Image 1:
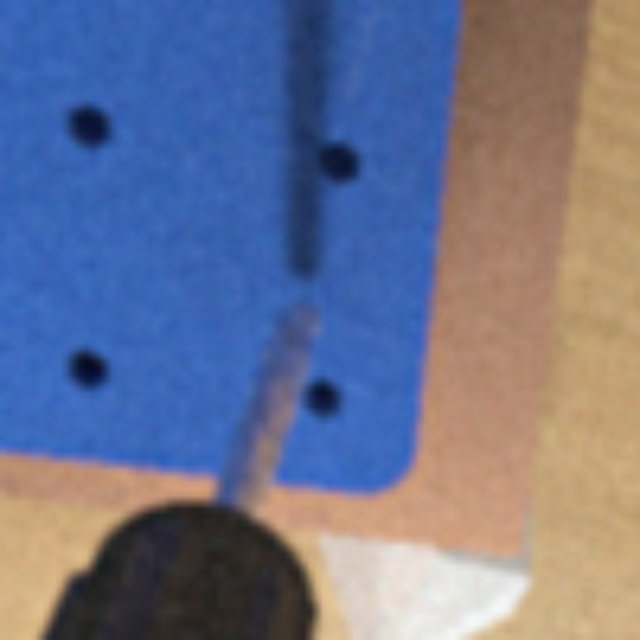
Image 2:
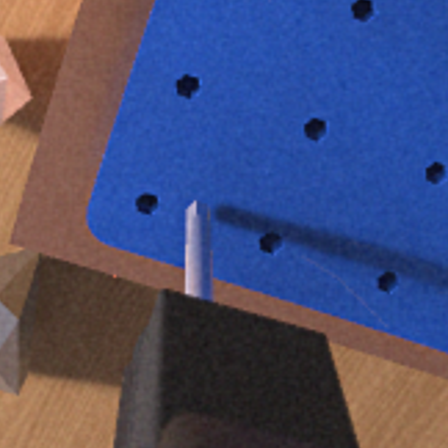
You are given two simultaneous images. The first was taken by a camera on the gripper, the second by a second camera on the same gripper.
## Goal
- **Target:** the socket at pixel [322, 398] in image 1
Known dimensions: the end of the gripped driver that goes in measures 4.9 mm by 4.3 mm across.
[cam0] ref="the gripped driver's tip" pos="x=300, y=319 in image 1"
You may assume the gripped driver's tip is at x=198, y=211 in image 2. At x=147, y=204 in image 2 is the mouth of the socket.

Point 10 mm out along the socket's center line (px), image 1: x=315, y=430
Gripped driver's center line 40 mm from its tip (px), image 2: x=199, y=281
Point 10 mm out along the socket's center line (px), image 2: x=145, y=220
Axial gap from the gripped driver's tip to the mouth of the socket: 3 mm
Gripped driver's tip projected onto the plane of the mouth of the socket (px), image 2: x=198, y=206
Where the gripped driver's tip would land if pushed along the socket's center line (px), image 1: x=302, y=310
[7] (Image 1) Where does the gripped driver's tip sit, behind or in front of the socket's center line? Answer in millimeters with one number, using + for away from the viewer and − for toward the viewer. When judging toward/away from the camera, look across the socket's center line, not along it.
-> -10
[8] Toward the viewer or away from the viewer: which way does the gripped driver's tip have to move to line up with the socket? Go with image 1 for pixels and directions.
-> Away
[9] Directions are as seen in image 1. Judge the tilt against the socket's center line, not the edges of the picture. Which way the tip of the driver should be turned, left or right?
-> It should be turned to the left.
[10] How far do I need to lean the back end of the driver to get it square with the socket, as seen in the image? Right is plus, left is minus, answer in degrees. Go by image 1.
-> 2°
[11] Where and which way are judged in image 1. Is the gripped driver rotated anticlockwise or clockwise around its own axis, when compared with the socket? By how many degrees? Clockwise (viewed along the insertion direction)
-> Hard to tell from this view: somewhere between 15° clockwise and 14° anticlockwise. A closer look or another angle would help.
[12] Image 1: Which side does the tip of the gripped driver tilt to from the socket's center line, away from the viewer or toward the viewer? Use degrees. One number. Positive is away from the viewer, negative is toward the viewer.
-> -1
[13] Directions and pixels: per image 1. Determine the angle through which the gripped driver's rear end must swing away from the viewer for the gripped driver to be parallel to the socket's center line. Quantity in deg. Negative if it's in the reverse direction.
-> -1
